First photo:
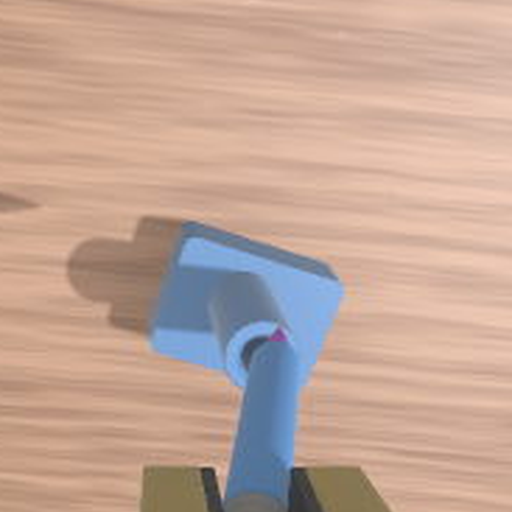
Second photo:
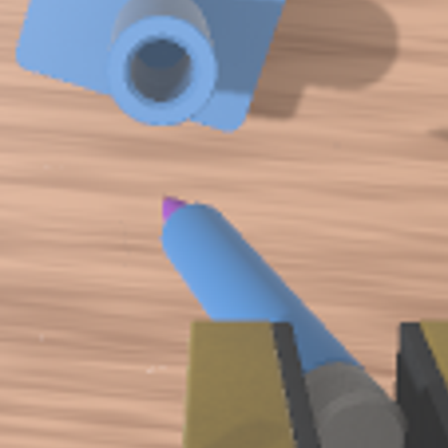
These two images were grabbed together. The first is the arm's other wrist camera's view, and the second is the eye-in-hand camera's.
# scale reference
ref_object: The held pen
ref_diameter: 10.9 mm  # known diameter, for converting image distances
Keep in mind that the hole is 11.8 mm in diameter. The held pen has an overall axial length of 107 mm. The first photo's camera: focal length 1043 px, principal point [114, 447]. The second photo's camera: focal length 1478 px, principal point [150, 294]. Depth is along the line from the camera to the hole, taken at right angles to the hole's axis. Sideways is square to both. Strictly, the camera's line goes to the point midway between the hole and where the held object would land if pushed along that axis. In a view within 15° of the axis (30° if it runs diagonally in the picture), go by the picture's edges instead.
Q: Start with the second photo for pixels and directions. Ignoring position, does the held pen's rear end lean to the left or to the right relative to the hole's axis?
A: right

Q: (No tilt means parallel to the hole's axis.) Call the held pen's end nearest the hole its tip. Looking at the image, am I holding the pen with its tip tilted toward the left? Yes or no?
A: Yes

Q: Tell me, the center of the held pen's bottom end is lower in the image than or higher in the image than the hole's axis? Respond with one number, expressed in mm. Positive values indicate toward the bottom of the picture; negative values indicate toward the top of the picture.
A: 18
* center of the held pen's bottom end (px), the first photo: [279, 328]
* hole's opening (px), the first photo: [262, 358]
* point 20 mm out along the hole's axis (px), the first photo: [272, 385]
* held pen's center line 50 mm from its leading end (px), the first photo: [269, 407]
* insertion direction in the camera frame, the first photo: [0.00, -0.43, 0.91]
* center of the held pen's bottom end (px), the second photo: [164, 198]
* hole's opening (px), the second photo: [161, 71]
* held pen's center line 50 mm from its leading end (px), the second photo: [232, 282]
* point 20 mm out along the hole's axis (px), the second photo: [162, 89]
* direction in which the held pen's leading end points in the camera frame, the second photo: [-0.18, -0.30, 0.94]
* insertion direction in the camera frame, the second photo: [0.00, -0.30, 0.95]
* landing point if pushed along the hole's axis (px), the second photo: [163, 164]
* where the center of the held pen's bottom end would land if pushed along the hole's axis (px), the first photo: [264, 295]

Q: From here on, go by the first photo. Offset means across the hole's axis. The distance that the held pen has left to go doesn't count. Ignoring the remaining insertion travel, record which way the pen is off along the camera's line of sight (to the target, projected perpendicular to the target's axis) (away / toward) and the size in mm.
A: Toward, 16 mm
